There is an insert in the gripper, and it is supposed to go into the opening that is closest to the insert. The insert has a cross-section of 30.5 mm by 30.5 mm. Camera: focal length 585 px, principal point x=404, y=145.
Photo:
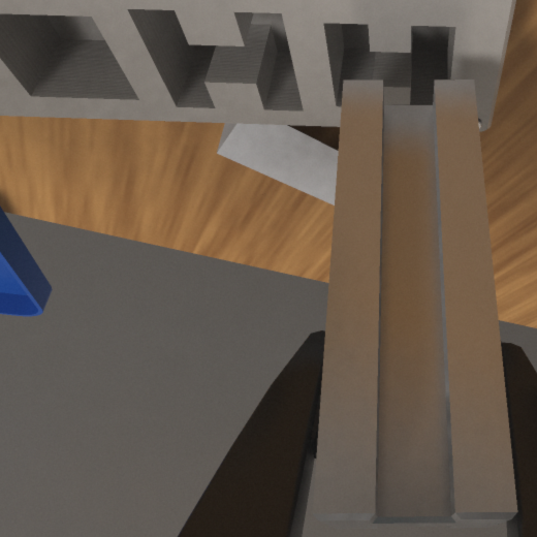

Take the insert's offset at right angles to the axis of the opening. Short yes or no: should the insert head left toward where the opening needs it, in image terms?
Yes
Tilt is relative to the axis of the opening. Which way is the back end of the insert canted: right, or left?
It's canted right.
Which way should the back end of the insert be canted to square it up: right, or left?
It should be canted left.
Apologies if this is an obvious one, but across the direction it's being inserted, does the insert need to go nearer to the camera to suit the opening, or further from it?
nearer
